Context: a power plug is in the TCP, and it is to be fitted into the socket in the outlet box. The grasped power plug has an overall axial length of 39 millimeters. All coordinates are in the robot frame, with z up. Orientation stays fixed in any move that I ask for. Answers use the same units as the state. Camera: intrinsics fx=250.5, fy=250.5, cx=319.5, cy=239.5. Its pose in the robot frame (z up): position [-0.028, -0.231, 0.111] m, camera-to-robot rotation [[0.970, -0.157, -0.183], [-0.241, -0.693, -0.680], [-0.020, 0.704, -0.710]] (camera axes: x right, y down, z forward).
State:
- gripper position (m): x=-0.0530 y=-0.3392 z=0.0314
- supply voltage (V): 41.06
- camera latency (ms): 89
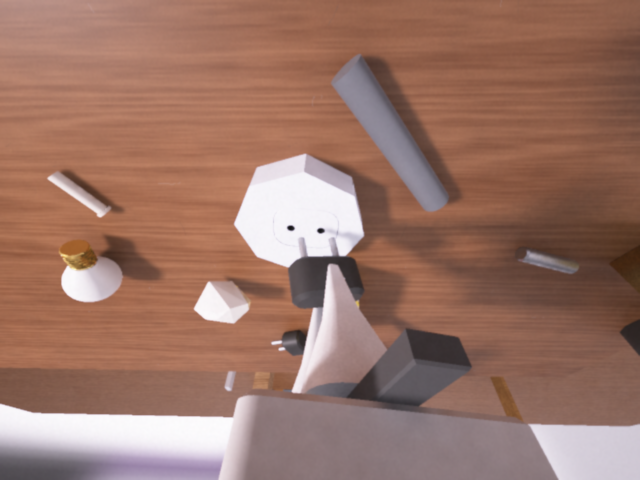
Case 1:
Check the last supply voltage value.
41.06 V
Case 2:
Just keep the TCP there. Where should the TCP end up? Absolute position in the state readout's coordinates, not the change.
x=-0.0530 y=-0.3392 z=0.0314
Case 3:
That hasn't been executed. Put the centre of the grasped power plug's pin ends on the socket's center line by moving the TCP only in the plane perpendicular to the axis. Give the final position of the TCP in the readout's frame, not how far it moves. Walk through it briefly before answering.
Now at x=-0.0530 y=-0.3392 z=0.0314
Move by x=-0.0077 y=-0.0011 z=0.0000
x: -0.0530 - 0.0077 = -0.0607
y: -0.3392 - 0.0011 = -0.3403
z: 0.0314 + 0.0000 = 0.0314
Answer: x=-0.0607 y=-0.3403 z=0.0314
